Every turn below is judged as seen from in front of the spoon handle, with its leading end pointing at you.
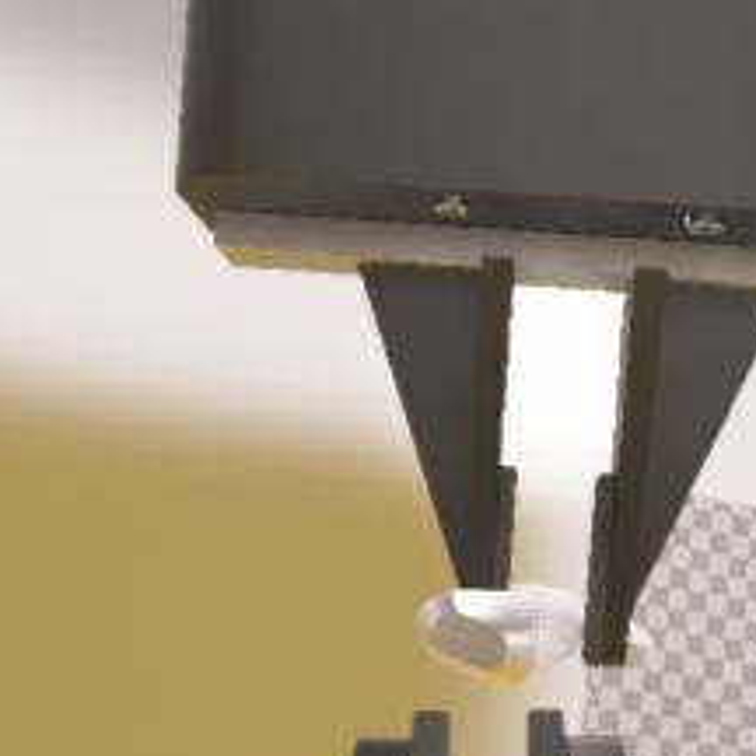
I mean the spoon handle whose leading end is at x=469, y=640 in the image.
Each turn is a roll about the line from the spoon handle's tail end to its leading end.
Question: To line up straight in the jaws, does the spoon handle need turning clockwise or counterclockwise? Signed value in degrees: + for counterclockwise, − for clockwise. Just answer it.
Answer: +19
